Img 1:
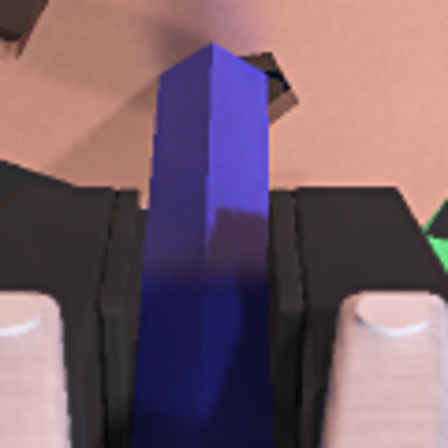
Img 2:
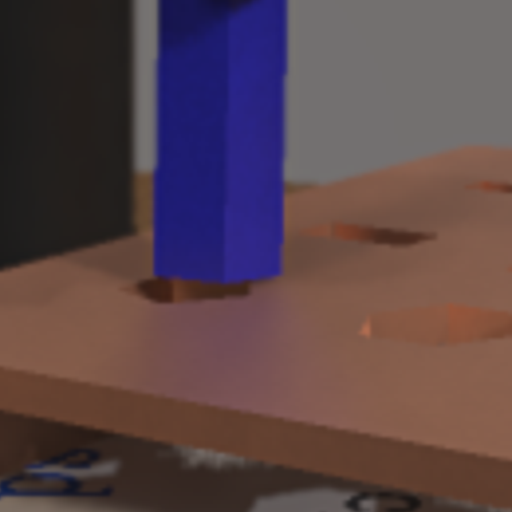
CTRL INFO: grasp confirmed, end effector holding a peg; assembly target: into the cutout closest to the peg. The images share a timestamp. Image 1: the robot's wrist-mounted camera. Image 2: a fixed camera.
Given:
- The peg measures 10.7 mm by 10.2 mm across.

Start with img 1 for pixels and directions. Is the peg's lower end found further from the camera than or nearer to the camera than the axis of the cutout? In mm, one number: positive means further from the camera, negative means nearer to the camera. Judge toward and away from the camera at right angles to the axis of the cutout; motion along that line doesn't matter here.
-2
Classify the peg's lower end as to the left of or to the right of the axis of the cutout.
Left
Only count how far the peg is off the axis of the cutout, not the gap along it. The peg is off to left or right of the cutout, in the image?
Left
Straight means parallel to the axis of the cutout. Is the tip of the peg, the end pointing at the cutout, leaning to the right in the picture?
Yes
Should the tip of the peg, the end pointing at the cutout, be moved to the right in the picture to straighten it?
No
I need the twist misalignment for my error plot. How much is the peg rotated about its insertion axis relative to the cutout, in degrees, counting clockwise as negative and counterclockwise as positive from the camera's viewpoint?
28.6°
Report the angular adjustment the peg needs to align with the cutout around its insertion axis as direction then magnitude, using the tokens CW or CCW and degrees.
CW 28.6
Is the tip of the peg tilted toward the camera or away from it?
away
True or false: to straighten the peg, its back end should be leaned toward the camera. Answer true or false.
false
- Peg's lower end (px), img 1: (213, 89)
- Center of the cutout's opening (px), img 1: (240, 96)
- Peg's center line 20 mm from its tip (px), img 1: (209, 218)
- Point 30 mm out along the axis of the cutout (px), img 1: (266, 312)
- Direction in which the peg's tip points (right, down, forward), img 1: [0.01, -0.65, 0.76]
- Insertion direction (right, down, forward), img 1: [-0.06, -0.68, 0.73]
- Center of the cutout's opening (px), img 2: (190, 287)
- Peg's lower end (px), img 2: (214, 272)
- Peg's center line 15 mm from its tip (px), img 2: (218, 92)
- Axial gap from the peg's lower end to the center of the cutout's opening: 1 mm
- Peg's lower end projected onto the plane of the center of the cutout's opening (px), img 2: (214, 280)
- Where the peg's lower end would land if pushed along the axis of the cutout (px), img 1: (212, 85)
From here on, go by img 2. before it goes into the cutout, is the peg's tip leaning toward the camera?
yes
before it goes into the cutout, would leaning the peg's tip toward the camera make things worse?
yes
